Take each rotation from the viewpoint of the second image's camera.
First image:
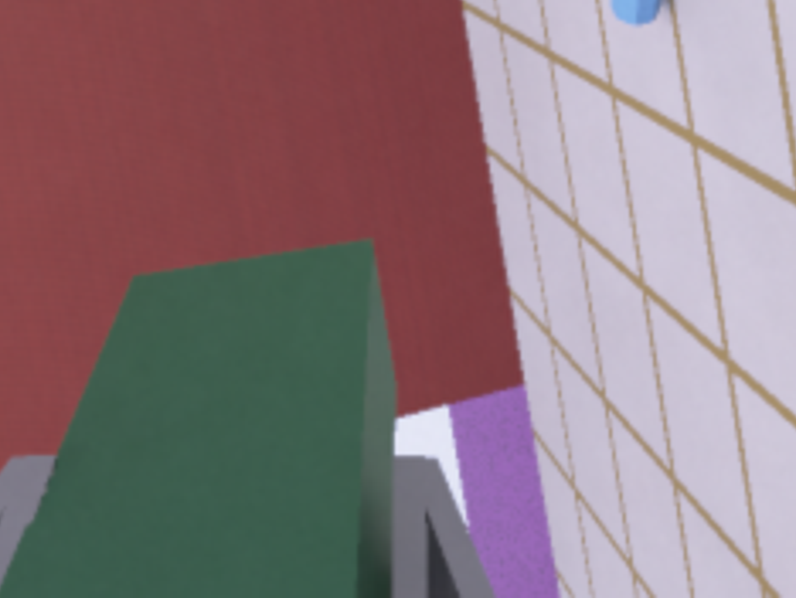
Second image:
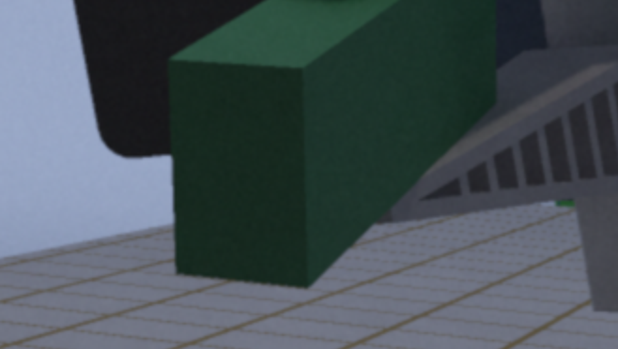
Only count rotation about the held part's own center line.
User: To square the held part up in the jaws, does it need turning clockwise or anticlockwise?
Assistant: Anticlockwise

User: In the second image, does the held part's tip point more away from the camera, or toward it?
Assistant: Toward
